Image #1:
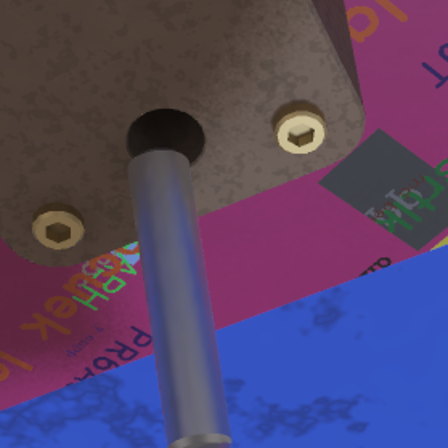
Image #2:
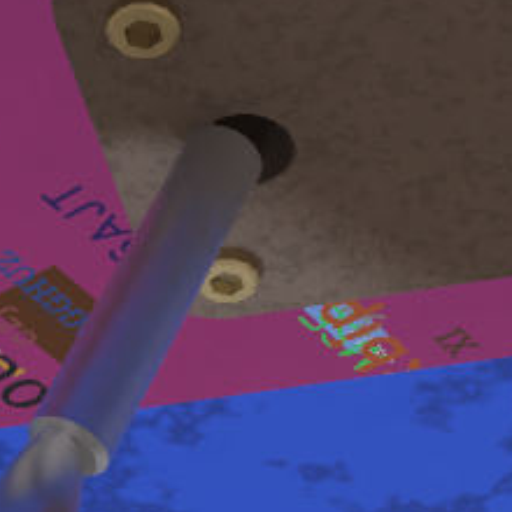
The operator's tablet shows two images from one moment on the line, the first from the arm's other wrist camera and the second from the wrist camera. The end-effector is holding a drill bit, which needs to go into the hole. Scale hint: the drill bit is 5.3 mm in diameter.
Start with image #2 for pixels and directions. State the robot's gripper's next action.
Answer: Tilt the drill bit's back end 21 degrees right, pivoting on its leading end. Shift the drill bit 1 mm right and 1 mm away from the camera. Then guide it straight in.
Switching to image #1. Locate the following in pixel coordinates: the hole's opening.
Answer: (166, 141)
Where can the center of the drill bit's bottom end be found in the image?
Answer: (157, 160)
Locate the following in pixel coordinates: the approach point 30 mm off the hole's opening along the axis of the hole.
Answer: (185, 408)
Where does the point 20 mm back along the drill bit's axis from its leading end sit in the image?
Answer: (190, 378)
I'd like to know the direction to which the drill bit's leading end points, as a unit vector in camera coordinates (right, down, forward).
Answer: [-0.16, -0.96, 0.24]
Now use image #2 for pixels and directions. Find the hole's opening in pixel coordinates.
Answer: (243, 152)
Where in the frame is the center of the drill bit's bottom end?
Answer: (226, 150)
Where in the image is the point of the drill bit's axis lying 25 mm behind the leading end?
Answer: (72, 436)
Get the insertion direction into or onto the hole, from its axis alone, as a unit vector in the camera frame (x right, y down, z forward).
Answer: [0.04, -0.82, 0.57]
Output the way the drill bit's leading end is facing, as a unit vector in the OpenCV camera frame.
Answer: [0.40, -0.76, 0.51]
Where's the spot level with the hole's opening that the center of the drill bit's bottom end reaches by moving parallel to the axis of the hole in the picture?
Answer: (227, 140)
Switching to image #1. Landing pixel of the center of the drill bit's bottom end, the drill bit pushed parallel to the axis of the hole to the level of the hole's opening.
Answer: (157, 153)
